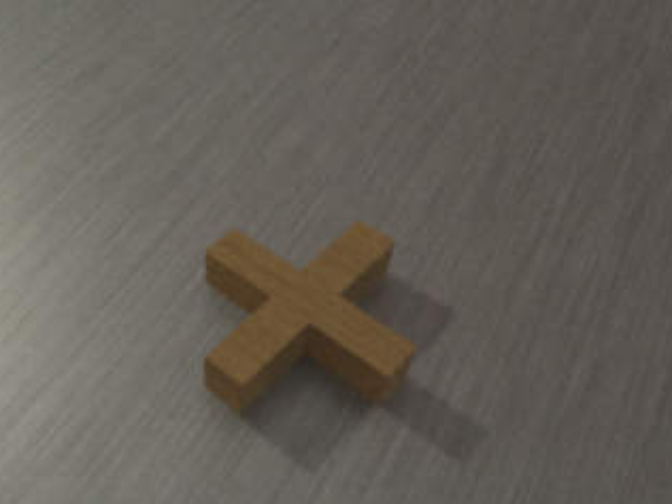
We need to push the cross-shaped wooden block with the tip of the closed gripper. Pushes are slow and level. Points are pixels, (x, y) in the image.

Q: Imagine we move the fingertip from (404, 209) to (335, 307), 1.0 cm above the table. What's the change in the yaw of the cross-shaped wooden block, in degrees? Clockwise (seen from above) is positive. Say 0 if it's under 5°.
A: 16
